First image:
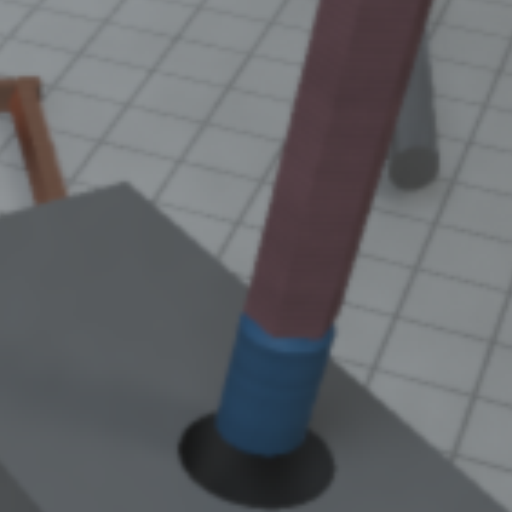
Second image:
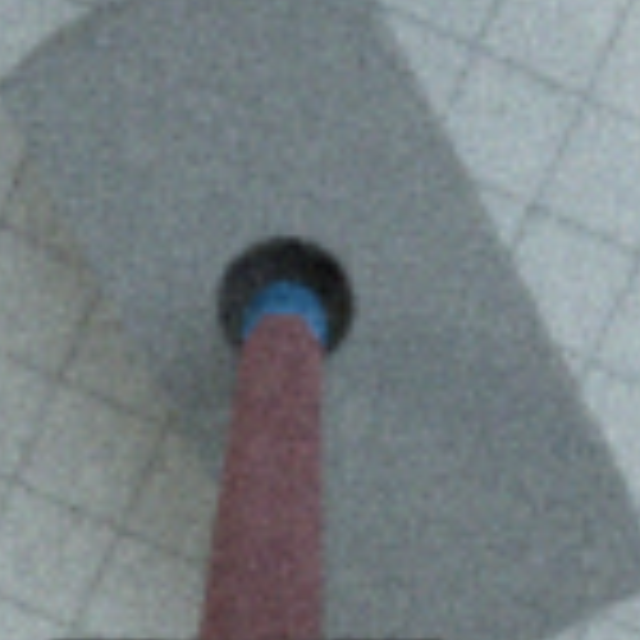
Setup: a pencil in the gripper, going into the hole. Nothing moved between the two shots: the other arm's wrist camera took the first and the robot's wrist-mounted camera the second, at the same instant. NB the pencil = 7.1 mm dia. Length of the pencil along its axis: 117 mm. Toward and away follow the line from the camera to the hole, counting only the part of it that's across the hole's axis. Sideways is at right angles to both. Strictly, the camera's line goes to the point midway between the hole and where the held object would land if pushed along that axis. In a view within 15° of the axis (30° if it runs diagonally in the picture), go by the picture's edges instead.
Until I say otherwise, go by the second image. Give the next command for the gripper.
It's lined up and straight, so guide it straight in.
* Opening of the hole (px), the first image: [256, 457]
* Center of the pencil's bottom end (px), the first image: [257, 436]
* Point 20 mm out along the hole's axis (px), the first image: [315, 240]
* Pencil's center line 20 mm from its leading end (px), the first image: [317, 215]
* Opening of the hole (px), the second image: [285, 304]
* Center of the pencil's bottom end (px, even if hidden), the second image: [285, 319]
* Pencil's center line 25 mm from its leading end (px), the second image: [279, 388]
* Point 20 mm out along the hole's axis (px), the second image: [281, 357]
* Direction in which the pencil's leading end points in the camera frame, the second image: [0.00, -0.14, 0.99]
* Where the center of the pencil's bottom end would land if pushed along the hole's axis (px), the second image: [285, 315]
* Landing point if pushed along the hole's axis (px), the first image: [254, 449]
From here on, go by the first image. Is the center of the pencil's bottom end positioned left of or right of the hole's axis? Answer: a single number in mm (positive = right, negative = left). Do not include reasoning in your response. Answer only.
-0.3
